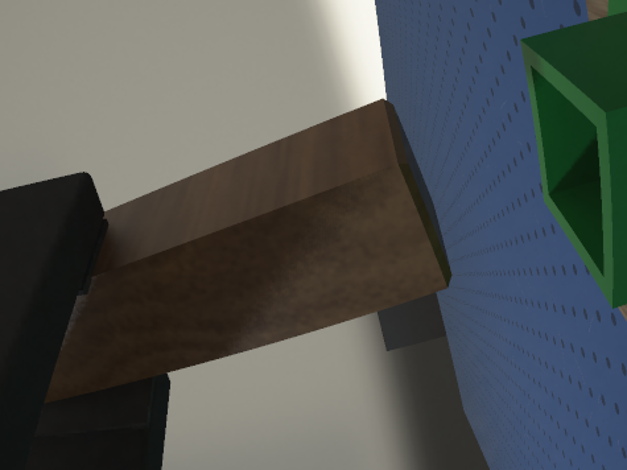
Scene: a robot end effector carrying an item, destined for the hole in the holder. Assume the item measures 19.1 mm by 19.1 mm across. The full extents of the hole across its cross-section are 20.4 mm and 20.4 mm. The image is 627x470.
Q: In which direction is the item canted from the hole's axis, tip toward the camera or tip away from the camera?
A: Toward

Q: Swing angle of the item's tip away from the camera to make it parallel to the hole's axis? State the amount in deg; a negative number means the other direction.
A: 7

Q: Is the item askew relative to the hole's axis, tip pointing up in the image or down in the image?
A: Up

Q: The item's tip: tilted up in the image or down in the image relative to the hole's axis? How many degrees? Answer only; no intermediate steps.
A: Up, 4 degrees
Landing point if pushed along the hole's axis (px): (554, 148)
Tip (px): (422, 186)
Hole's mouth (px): (568, 166)
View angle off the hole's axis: 73 degrees

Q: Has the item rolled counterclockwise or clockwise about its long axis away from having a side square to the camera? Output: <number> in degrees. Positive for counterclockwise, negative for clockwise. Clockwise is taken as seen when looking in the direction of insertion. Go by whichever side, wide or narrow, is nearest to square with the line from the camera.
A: -31

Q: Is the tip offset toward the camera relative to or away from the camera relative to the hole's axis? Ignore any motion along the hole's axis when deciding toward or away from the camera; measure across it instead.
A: Away
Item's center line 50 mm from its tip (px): (107, 298)
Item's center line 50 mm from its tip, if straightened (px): (80, 279)
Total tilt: 8 degrees
